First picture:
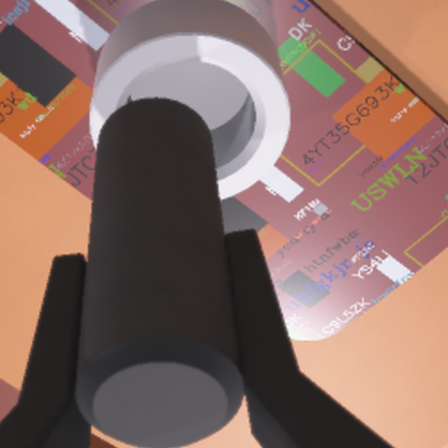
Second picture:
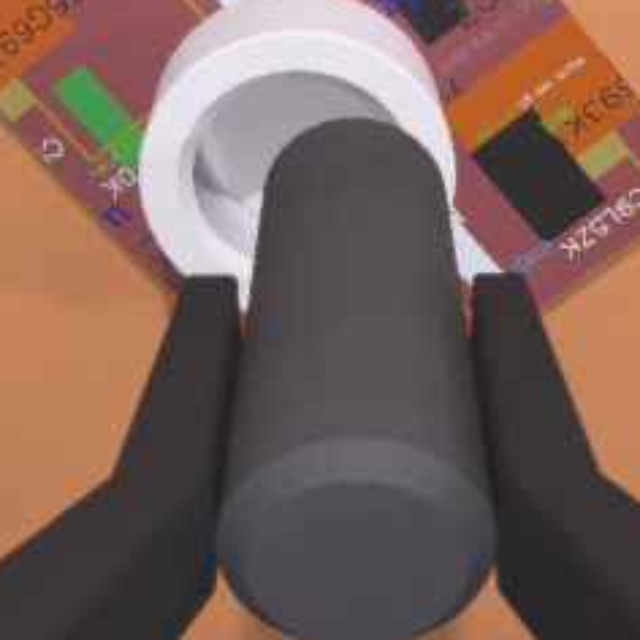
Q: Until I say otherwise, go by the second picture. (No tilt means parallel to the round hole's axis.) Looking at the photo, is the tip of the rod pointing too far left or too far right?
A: It's pointing too far right.
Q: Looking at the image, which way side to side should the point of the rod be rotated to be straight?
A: Left
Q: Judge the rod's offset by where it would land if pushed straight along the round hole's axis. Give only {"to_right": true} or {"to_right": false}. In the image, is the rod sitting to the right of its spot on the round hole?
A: {"to_right": true}
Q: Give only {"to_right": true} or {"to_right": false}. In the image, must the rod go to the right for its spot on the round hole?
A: {"to_right": false}
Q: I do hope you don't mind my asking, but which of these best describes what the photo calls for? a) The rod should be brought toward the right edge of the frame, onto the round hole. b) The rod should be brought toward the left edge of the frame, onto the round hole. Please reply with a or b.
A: b
